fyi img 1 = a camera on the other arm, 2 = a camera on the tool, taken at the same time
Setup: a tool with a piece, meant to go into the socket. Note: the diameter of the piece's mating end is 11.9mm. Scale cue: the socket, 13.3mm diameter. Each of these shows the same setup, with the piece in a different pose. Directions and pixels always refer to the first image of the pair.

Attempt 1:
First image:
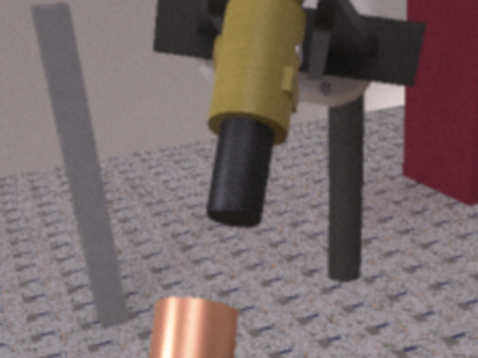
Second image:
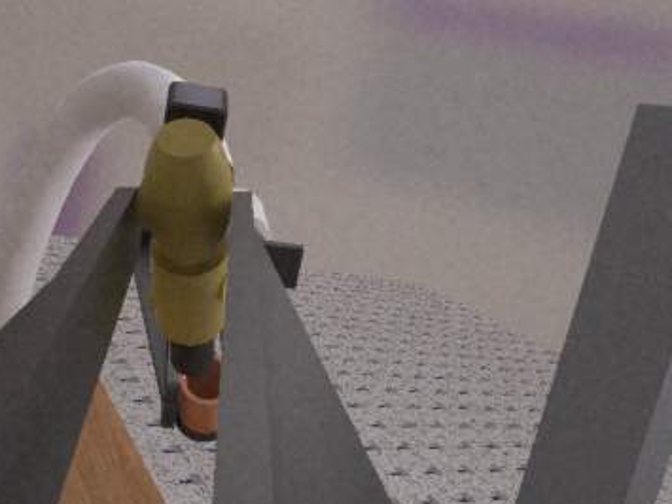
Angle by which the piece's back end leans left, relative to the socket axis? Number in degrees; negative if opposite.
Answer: -3
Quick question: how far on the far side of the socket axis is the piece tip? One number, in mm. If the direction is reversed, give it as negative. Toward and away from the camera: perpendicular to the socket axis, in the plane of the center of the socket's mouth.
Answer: +4.6
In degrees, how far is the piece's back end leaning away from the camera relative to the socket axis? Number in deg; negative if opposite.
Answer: -4
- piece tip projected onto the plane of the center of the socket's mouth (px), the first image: (223, 316)

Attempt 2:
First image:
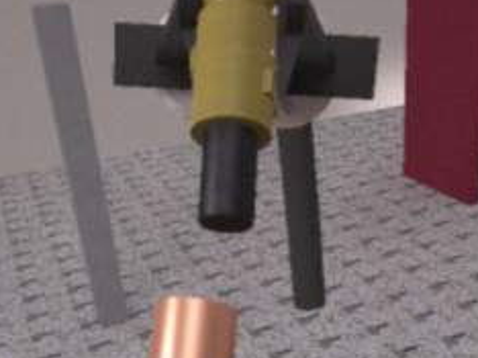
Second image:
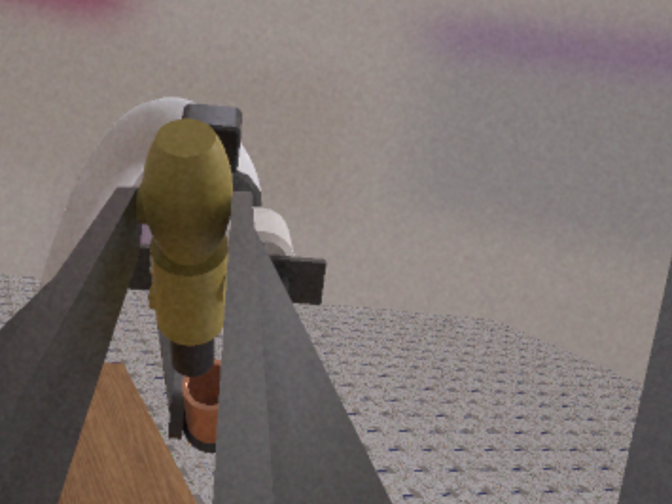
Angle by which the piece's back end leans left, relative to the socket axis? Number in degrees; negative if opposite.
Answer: +2
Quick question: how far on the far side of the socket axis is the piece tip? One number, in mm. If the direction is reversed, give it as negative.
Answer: +3.3
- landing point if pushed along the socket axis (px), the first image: (216, 314)

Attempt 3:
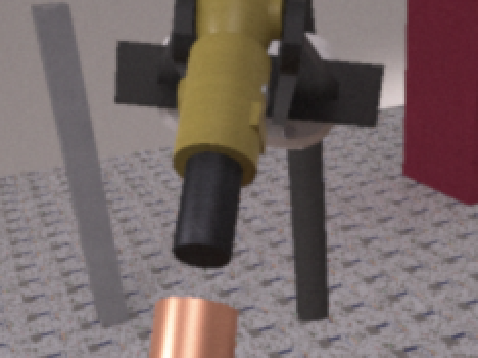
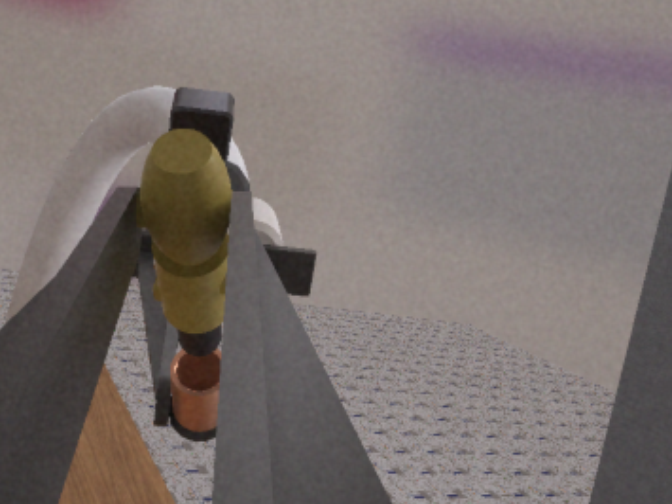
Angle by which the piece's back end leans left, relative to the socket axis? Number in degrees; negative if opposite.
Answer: -2
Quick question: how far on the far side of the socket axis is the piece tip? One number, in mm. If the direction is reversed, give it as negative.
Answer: -4.1
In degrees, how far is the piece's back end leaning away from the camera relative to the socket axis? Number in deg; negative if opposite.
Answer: +7
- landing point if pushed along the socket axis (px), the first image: (196, 303)

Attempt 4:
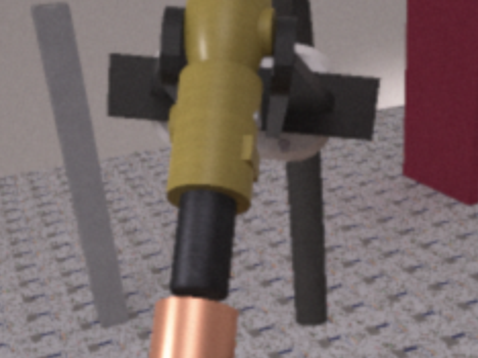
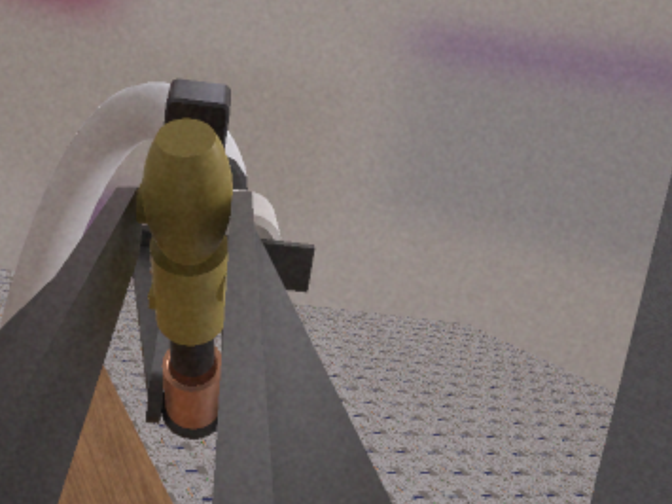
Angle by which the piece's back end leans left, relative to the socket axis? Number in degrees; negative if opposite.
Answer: 0
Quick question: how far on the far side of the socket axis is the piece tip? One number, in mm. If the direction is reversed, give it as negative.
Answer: 0.0
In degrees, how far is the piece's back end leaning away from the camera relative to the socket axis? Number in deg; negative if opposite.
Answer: 0
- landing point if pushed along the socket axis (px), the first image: (197, 308)

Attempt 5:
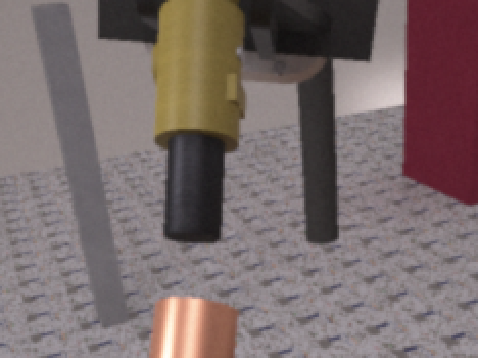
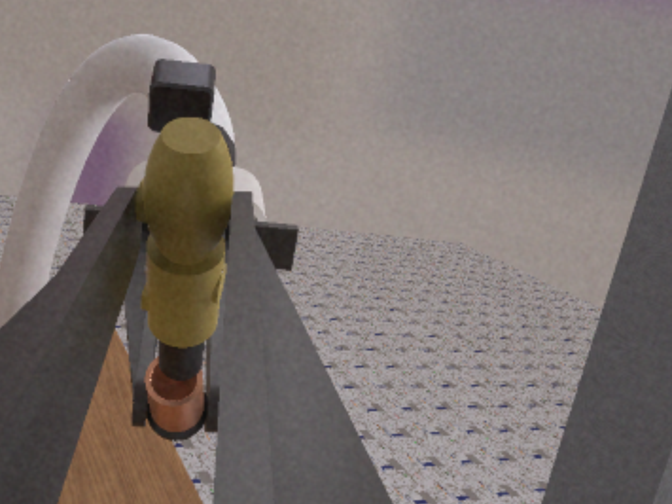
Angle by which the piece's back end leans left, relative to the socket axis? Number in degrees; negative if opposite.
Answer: +4
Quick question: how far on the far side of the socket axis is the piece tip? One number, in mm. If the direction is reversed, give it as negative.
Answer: +2.2
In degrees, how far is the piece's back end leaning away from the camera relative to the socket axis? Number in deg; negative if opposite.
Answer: -8
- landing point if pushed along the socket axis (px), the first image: (184, 309)

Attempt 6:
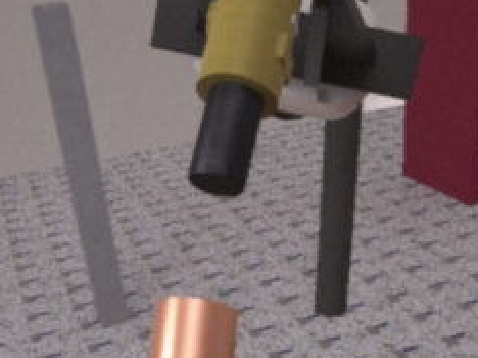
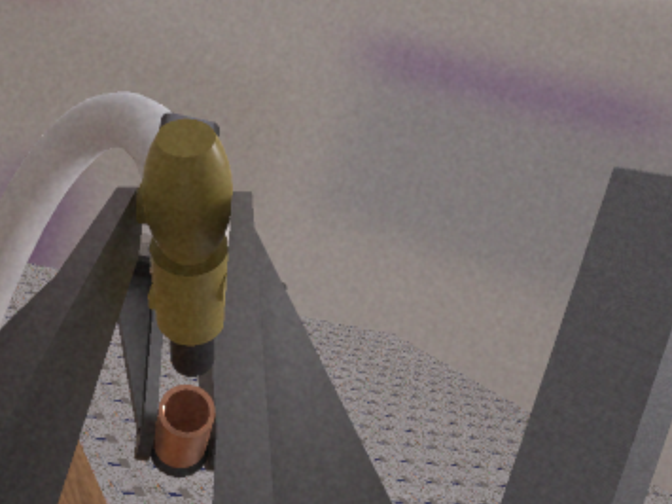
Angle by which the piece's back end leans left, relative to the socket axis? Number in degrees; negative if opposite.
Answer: -7
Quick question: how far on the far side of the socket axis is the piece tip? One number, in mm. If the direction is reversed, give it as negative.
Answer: -2.0
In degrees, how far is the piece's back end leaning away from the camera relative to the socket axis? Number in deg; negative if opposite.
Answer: -1
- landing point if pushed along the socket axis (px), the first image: (202, 306)
